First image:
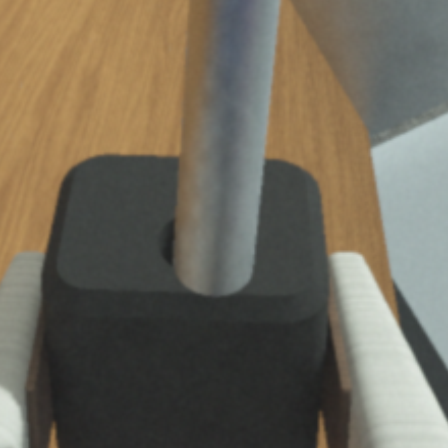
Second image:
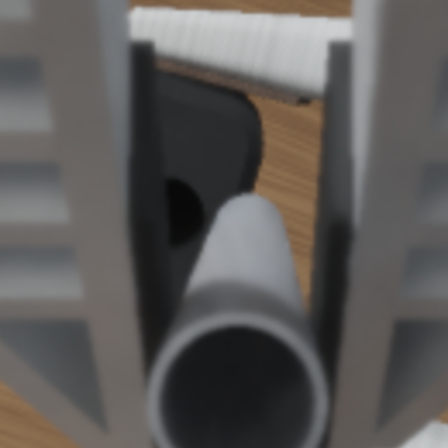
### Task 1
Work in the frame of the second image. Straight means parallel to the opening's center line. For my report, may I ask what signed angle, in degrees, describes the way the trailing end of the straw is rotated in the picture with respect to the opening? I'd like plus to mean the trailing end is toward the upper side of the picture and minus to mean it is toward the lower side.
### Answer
+3.4°
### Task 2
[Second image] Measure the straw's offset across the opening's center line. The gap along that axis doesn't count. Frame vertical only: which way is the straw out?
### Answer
Toward the bottom
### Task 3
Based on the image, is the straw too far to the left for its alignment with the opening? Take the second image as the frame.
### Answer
No
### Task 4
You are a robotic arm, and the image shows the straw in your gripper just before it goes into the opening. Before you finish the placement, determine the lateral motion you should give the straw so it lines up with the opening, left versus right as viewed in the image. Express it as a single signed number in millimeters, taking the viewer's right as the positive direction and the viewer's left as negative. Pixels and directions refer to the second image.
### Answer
-11 mm
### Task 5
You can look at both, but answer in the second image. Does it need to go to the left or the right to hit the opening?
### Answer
left
